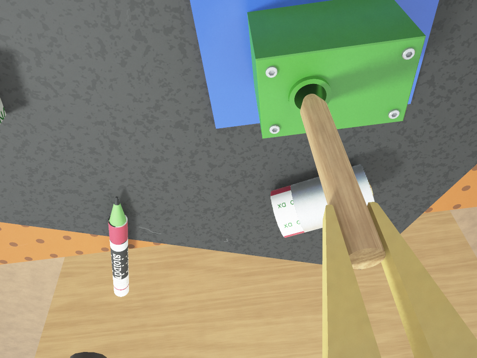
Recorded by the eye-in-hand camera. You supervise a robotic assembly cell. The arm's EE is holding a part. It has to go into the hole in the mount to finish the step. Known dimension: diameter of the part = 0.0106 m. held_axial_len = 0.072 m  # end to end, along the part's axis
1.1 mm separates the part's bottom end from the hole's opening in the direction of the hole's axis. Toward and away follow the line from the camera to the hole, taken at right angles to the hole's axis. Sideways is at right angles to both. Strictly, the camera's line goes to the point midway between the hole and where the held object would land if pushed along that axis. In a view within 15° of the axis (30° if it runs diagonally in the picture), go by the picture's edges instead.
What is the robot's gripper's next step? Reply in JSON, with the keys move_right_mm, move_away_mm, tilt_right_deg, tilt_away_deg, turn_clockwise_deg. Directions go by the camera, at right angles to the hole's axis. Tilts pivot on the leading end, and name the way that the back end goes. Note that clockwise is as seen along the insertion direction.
{"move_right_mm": 0.2, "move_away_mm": -0.3, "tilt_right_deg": 0, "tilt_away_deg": 0, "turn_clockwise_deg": 0}

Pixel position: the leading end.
[310, 100]

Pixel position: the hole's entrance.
[310, 97]

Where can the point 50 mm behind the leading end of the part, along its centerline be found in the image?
[343, 195]

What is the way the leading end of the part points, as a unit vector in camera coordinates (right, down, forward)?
[-0.07, -0.73, 0.68]

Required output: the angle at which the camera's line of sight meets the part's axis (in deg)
37.4 degrees

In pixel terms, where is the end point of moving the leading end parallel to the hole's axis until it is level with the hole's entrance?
[310, 98]
